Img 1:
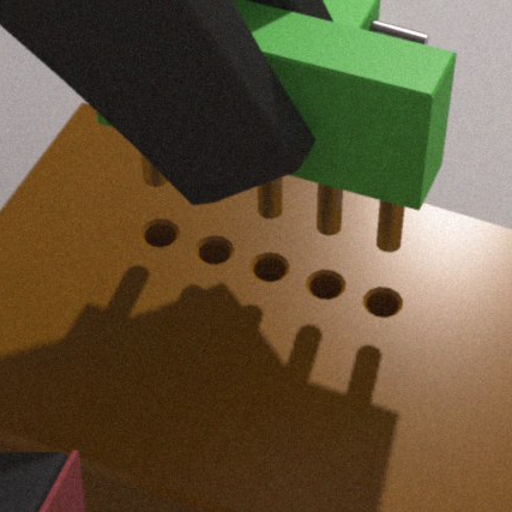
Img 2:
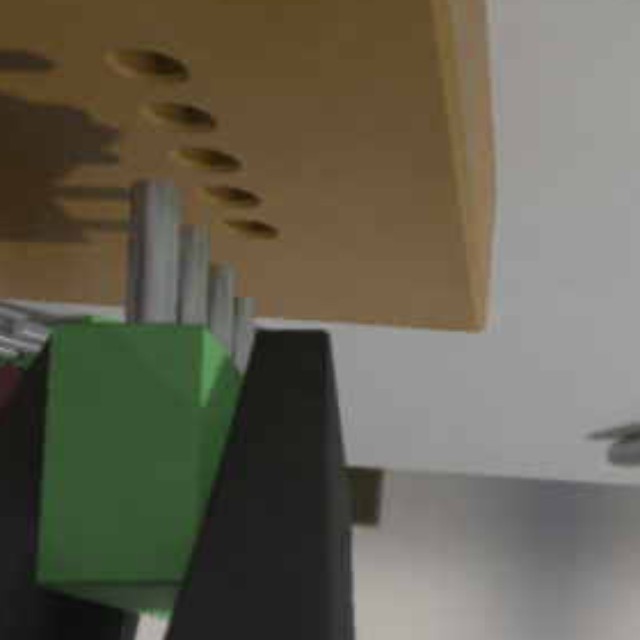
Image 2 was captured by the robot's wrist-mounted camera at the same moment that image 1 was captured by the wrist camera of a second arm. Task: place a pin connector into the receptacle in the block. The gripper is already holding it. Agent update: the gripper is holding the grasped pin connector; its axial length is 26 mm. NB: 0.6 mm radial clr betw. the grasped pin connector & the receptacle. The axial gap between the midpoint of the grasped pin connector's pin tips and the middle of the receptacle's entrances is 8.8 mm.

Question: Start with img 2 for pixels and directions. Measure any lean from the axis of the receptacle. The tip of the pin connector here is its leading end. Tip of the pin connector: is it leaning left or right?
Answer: Left.
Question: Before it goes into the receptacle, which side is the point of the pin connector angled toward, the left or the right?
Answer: It's angled toward the left.
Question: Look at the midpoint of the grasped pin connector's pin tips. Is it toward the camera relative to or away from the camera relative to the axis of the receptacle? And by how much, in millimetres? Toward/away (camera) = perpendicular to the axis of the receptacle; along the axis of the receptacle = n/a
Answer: 0.9 mm toward
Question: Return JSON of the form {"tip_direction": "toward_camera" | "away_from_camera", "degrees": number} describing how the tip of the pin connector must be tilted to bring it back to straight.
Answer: {"tip_direction": "toward_camera", "degrees": 3}
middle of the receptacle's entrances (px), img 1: (269, 267)
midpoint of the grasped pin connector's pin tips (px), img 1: (270, 210)
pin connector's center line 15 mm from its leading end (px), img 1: (268, 112)
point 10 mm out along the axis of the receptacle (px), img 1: (269, 213)
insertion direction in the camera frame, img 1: [-0.06, 0.56, 0.83]
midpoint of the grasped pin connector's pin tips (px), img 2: (213, 270)
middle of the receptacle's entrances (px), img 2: (205, 160)
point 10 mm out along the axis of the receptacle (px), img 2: (192, 286)
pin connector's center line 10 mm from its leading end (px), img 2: (208, 398)
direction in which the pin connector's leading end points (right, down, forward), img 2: [0.00, -0.99, 0.17]
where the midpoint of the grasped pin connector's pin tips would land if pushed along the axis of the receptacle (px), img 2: (225, 159)
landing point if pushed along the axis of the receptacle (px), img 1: (270, 257)
